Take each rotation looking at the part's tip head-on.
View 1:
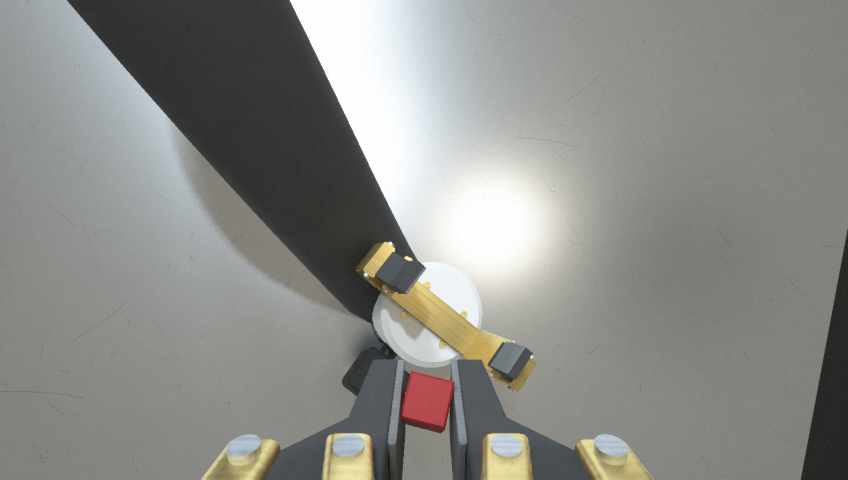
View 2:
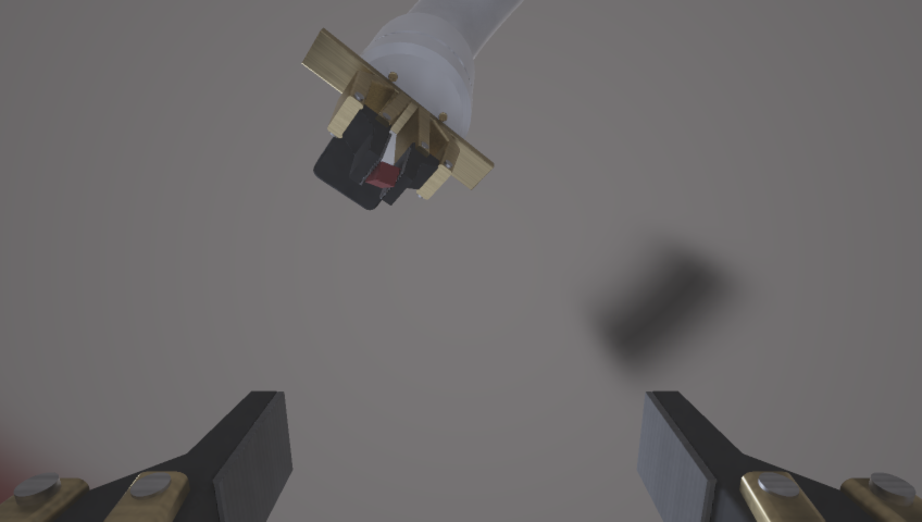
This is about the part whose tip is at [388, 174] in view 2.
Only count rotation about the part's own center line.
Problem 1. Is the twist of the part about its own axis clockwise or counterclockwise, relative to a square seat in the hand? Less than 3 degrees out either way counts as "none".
counterclockwise
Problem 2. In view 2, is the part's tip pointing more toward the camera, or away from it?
toward
